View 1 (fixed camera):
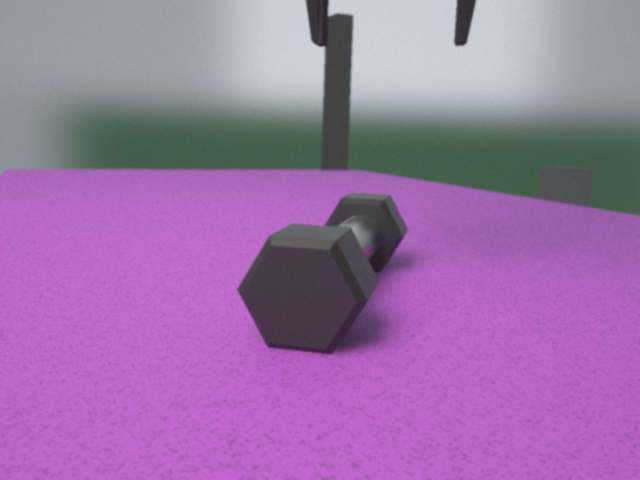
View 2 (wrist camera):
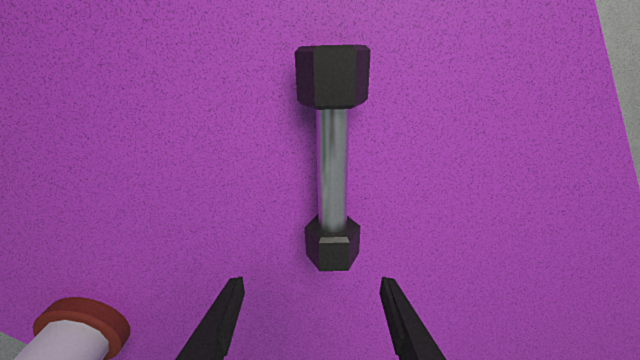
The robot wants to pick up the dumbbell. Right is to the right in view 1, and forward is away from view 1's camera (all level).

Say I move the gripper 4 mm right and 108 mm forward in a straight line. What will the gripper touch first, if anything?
Nothing
